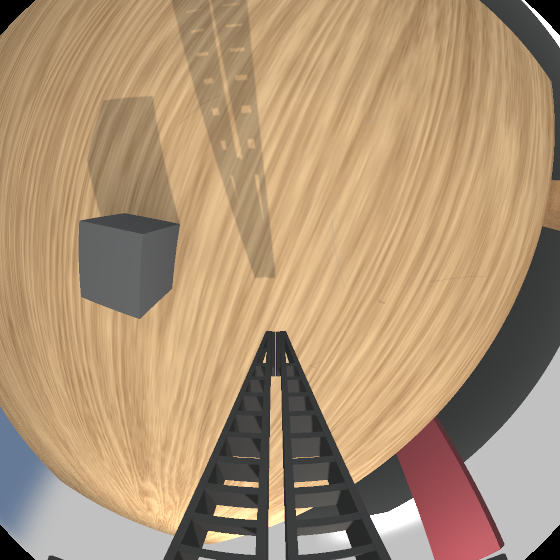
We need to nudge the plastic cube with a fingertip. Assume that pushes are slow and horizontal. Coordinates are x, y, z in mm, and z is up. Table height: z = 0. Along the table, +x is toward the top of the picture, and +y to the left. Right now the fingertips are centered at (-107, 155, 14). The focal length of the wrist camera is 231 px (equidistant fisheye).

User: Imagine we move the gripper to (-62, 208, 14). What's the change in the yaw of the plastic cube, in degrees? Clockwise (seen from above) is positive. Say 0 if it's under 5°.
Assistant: -25

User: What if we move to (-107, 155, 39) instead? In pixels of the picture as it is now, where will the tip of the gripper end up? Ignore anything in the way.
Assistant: (275, 370)
